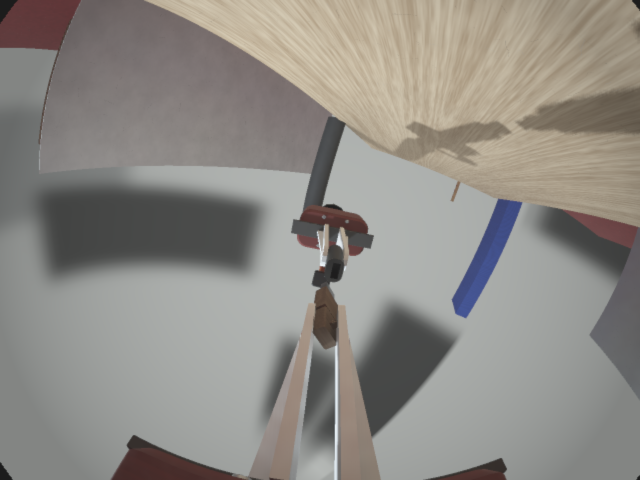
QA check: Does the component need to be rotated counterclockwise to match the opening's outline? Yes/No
No
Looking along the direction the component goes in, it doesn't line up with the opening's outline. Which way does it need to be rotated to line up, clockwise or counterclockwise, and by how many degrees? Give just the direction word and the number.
clockwise 40.0
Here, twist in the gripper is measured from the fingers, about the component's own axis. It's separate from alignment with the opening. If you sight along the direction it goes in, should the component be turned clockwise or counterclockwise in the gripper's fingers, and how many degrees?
Clockwise, 31.3 degrees
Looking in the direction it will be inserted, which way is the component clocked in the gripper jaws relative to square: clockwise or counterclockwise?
Counterclockwise
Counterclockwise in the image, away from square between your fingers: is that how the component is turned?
Yes
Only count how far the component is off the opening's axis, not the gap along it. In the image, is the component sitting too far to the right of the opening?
No
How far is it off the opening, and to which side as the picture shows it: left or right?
6 mm to the left
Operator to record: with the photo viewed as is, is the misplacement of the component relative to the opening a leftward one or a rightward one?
Leftward
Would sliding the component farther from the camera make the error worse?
Yes
